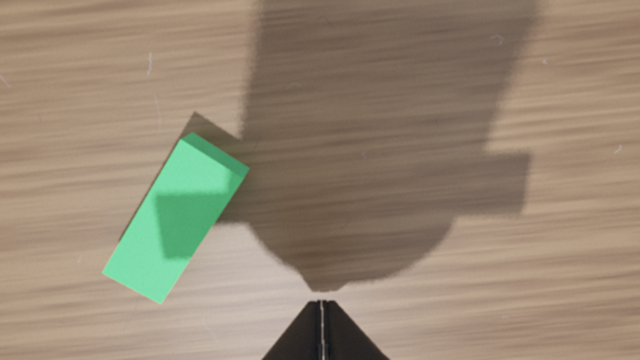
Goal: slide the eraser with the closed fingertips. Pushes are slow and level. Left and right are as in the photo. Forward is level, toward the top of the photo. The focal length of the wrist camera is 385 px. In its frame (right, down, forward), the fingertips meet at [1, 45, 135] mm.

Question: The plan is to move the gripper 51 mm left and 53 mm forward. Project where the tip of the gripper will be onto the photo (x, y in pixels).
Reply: [155, 162]

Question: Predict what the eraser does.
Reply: It slides, and turns counterclockwise by about 50° (seen from above).
